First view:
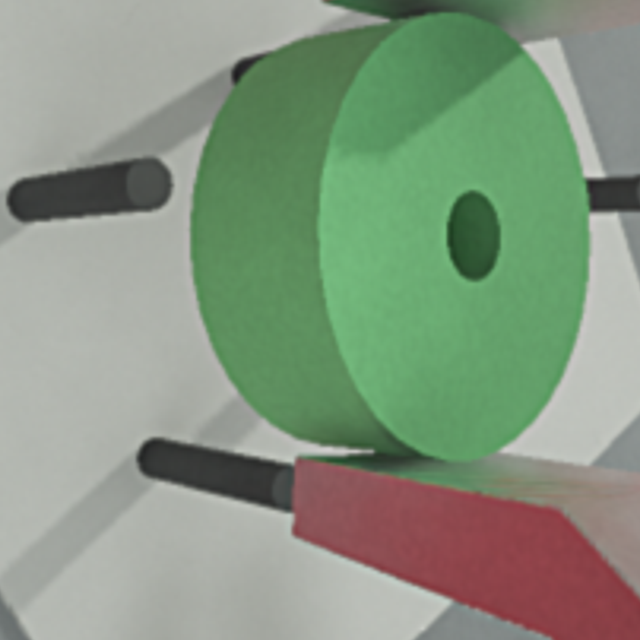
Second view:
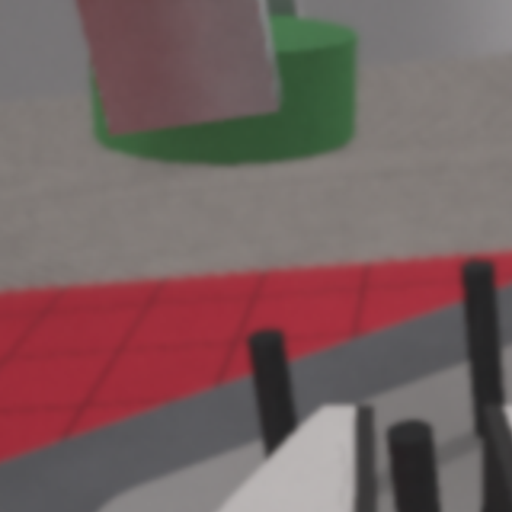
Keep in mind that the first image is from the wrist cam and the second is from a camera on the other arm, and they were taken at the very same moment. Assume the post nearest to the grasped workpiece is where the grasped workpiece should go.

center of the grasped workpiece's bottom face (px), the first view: (345, 240)
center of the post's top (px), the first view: (150, 184)
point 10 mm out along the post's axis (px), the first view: (197, 178)
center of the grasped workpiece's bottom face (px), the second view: (225, 133)
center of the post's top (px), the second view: (265, 335)
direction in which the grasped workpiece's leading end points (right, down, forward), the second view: [-0.02, 0.94, 0.34]
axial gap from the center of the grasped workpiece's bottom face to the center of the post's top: 35.2 mm
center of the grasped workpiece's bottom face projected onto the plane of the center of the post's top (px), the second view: (260, 355)
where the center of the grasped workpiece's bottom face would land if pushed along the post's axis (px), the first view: (146, 247)
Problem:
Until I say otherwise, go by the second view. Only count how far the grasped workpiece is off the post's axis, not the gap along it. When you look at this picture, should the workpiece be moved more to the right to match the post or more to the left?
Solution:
right
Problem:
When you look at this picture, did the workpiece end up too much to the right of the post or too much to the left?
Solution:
left
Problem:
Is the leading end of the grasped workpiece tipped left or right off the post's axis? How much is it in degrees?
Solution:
left, 7.8 degrees
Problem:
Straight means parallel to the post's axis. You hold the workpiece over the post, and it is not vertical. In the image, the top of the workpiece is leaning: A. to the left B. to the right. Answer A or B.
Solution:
B
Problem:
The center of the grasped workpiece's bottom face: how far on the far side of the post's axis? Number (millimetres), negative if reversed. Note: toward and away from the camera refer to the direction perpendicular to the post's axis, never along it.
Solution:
-7.2
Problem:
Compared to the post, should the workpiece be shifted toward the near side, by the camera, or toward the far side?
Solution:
Toward the far side, 7.2 mm.
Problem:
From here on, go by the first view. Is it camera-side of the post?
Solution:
Yes.
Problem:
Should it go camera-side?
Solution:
No.
